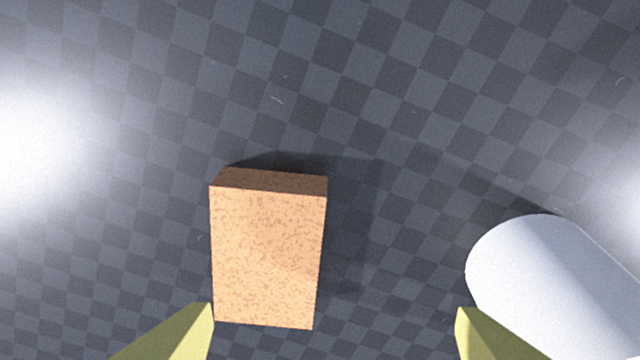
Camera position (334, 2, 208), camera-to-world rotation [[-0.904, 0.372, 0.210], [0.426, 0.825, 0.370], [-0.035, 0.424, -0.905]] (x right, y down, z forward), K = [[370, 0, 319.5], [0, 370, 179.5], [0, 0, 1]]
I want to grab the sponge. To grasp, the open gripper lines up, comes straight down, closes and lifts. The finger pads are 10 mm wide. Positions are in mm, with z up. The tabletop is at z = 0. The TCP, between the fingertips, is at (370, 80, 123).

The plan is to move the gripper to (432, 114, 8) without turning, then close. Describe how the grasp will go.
It's held firmly, and lifts cleanly.

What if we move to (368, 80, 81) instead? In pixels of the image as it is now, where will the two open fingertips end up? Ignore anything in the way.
(247, 234) and (431, 236)

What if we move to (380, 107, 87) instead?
(250, 301) and (426, 304)

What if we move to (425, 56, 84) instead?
(97, 240) and (277, 242)
